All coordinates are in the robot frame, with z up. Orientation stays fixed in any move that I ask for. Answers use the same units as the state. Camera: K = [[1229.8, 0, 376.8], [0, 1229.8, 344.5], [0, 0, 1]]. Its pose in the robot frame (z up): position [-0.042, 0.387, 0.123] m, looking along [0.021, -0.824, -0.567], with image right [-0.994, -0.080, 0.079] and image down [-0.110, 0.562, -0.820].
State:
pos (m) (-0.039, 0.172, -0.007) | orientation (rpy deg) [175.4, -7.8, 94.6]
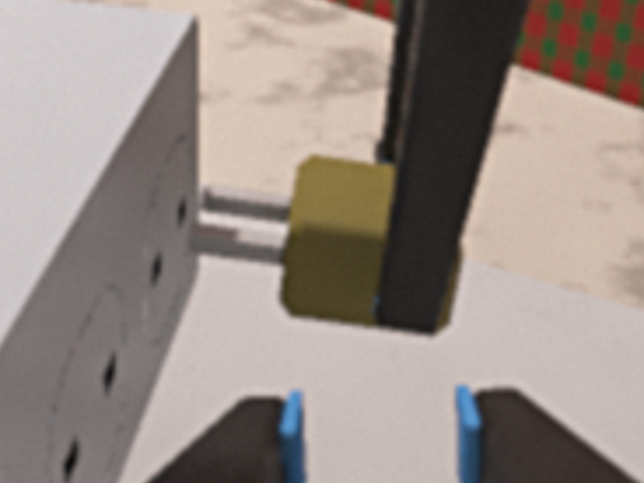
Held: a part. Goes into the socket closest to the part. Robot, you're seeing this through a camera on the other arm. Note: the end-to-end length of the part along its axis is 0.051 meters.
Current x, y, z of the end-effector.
(-0.039, 0.172, -0.007)
